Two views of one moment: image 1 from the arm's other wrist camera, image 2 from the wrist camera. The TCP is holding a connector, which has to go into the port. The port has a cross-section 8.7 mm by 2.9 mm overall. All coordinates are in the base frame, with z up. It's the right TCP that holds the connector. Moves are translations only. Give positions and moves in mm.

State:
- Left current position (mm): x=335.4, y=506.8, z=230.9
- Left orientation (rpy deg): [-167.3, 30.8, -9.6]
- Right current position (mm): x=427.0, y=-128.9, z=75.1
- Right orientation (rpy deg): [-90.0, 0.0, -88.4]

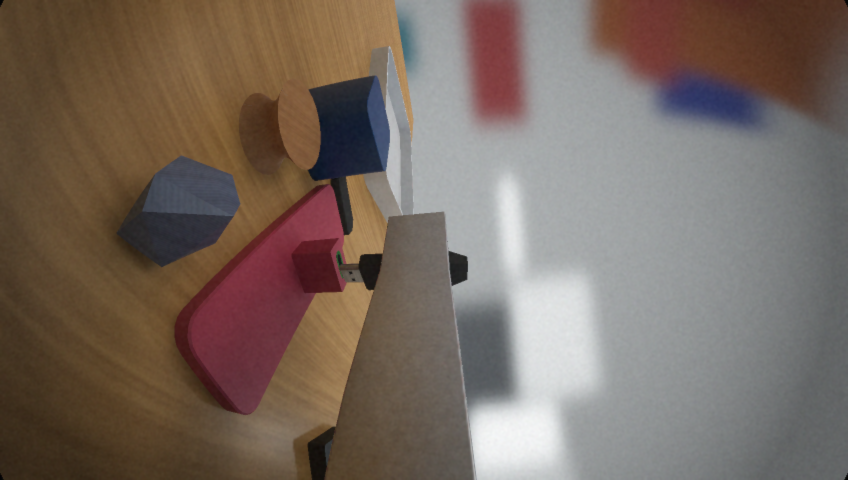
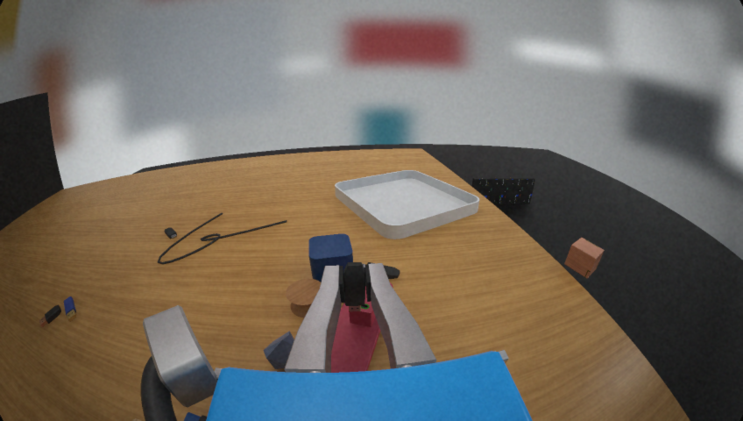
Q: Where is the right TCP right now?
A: x=427.0, y=-128.9, z=75.1
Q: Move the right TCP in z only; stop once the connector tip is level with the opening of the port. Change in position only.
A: x=0.0, y=0.0, z=-4.1
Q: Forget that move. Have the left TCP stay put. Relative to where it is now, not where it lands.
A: x=0.0, y=0.0, z=0.0
